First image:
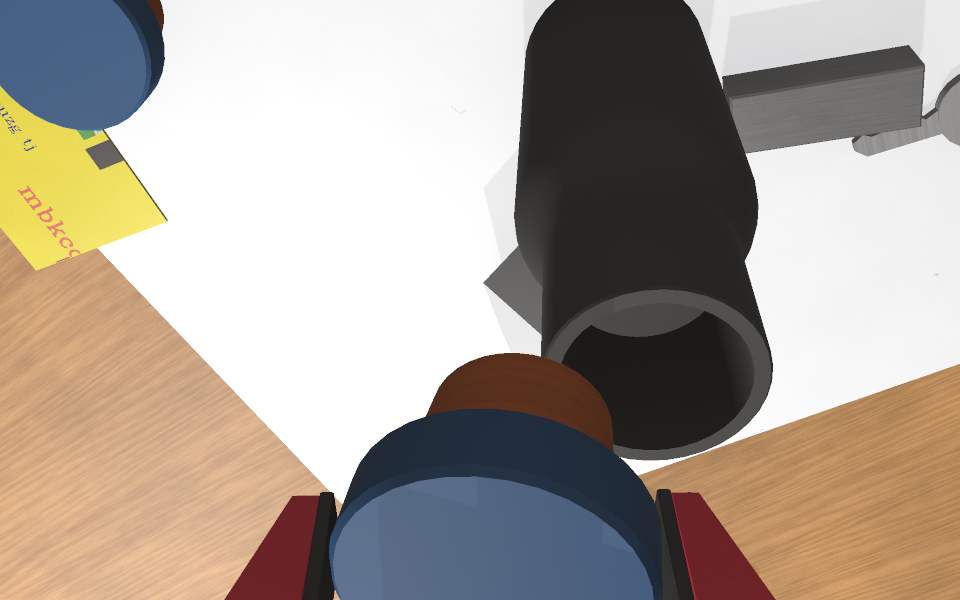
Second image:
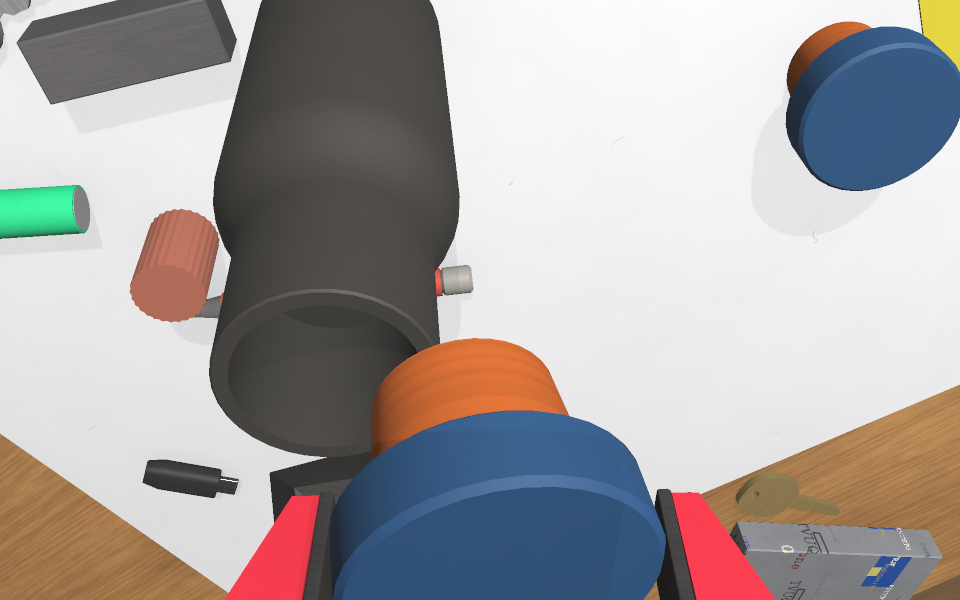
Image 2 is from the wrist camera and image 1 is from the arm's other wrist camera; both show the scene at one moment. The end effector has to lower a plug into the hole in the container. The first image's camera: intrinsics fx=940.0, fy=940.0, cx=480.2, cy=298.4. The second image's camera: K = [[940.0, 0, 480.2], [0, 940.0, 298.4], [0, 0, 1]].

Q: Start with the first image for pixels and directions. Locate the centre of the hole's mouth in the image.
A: (655, 381)
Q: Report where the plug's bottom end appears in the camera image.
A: (520, 425)
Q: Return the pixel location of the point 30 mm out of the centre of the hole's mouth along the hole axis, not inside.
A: (673, 522)
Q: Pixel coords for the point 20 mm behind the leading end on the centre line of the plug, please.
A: (503, 519)
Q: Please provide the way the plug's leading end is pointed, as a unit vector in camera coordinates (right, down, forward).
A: [0.16, -0.56, 0.82]
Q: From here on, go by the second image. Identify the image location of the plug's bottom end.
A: (464, 406)
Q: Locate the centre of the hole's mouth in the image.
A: (327, 380)
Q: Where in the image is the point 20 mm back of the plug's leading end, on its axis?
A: (486, 510)
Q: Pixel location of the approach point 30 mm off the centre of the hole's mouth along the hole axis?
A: (317, 529)
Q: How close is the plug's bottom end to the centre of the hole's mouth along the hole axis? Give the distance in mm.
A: 10 mm
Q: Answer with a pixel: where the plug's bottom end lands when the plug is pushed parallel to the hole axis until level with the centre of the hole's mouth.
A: (460, 364)
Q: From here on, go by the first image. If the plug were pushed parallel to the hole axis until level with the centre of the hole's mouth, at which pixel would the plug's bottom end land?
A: (522, 384)
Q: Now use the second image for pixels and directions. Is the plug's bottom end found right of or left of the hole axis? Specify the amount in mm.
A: 22 mm right
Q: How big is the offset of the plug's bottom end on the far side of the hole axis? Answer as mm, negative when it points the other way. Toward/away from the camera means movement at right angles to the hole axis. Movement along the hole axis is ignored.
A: -3
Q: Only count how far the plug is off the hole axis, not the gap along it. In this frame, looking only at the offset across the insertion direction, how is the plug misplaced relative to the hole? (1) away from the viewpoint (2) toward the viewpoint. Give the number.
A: 2
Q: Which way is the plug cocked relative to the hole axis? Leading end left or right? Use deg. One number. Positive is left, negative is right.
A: 5
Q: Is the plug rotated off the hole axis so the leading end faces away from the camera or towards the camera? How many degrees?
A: 2° towards
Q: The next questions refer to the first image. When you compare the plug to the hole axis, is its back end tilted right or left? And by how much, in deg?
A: 5° left
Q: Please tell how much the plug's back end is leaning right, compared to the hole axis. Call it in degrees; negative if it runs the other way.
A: -5
